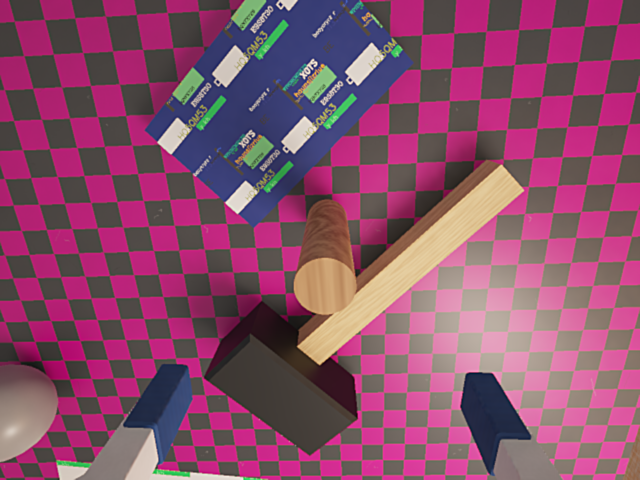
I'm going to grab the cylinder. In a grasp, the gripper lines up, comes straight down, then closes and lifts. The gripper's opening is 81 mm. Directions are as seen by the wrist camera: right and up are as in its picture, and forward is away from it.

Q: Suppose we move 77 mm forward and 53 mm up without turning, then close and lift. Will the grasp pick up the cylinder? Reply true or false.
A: false

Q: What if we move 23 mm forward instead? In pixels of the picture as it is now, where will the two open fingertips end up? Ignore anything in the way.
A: (212, 358) and (438, 364)

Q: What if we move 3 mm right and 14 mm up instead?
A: (201, 337) and (472, 344)

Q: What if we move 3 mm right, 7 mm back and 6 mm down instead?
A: (192, 412) and (480, 421)

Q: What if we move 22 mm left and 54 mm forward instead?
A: (183, 336) and (365, 340)

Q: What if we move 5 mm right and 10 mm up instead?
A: (206, 347) and (477, 354)

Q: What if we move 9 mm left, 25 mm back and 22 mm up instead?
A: (117, 328) and (464, 337)

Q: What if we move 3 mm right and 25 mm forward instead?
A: (223, 356) and (444, 362)
